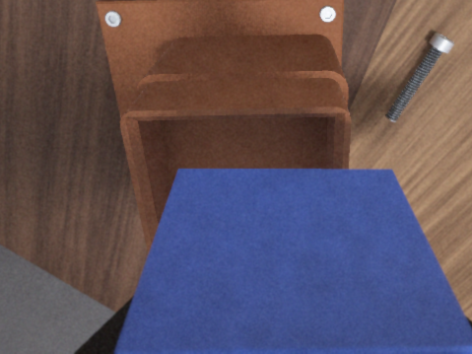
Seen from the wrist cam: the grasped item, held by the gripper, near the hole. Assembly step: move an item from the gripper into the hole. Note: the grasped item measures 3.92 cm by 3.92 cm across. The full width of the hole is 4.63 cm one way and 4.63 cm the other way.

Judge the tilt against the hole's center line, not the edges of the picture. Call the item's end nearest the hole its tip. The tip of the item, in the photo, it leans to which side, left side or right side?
left
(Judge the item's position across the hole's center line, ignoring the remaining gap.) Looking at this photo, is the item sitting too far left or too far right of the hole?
It's sitting too far right.
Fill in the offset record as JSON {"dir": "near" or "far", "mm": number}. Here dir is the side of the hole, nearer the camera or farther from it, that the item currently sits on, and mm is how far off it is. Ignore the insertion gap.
{"dir": "near", "mm": 5.5}
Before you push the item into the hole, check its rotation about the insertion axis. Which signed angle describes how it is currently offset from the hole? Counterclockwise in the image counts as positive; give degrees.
-2.6°
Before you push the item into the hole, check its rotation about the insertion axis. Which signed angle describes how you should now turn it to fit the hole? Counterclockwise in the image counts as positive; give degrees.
+2.6°
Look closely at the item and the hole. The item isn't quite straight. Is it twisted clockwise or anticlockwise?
clockwise
